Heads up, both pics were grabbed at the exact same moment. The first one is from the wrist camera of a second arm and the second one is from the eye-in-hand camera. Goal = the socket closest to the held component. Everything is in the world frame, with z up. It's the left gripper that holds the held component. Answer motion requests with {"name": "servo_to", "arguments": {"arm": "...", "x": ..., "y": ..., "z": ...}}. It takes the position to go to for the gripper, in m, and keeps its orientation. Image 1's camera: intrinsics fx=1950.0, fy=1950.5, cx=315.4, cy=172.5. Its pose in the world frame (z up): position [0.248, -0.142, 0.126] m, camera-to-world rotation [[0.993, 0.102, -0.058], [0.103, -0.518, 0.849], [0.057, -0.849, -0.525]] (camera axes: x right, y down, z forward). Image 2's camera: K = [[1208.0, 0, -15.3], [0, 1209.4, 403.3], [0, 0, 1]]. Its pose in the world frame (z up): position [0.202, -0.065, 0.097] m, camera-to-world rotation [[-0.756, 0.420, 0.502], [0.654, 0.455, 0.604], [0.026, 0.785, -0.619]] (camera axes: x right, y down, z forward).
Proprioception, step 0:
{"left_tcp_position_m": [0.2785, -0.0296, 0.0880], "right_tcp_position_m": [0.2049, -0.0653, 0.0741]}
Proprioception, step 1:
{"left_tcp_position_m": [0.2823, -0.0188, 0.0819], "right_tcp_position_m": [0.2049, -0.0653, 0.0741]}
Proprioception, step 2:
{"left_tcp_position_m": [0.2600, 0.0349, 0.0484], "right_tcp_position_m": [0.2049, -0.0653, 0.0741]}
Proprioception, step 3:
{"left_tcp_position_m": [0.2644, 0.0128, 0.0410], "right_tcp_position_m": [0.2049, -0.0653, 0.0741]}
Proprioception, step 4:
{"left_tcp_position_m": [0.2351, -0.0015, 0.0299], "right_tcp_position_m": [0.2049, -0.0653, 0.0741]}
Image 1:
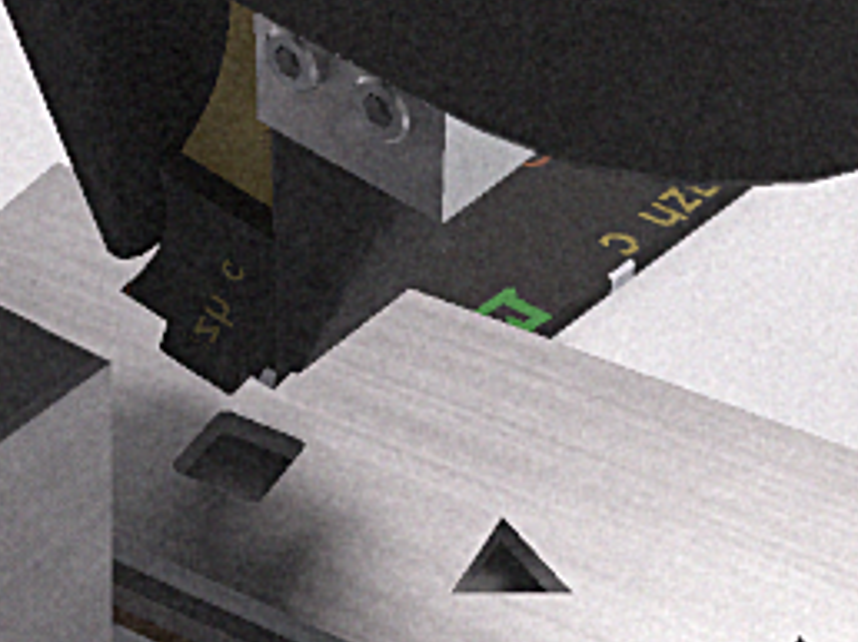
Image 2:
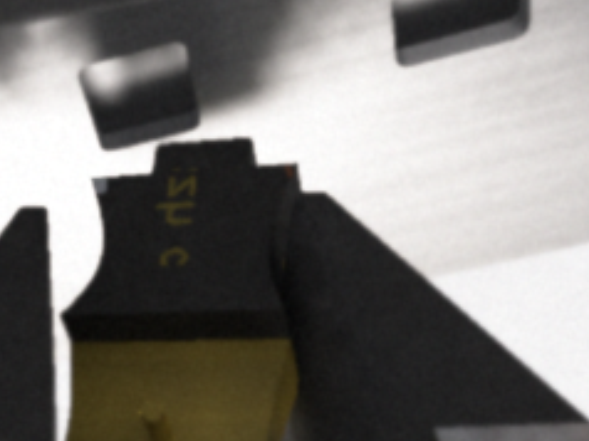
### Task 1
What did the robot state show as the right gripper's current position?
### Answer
[0.2049, -0.0653, 0.0741]
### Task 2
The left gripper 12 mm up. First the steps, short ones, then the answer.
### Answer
Now at [0.2351, -0.0015, 0.0299]
Move by [0.0000, 0.0000, 0.0120]
x: 0.2351 + 0.0000 = 0.2351
y: -0.0015 + 0.0000 = -0.0015
z: 0.0299 + 0.0120 = 0.0419
Answer: {"name": "servo_to", "arguments": {"arm": "left", "x": 0.2351, "y": -0.0015, "z": 0.0419}}
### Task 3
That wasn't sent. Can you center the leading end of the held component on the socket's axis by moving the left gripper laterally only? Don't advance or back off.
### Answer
{"name": "servo_to", "arguments": {"arm": "left", "x": 0.2379, "y": -0.0068, "z": 0.0296}}
